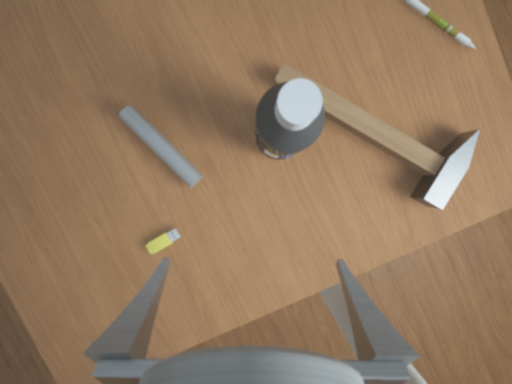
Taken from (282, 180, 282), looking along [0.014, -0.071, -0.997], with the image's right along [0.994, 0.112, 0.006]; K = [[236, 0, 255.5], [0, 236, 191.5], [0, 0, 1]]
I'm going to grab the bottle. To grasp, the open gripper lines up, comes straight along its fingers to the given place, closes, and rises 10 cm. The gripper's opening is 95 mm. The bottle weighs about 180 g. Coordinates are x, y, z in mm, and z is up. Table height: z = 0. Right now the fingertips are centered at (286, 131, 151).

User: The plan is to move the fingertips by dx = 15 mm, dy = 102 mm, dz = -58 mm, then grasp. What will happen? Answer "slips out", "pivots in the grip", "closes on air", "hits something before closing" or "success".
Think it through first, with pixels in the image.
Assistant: Open fingertips: (226, 108) and (347, 110)
Their height above the table: 93 mm
Way in: clear.
The fingers overlap it by 37 mm from their tips.
Width at the pads: 54 mm
Once gripped, the pads press on it about 5° from head-on.
Weight: about 180 g
Center of mass: (284, 126)
The pads can hold that.
Answer: success
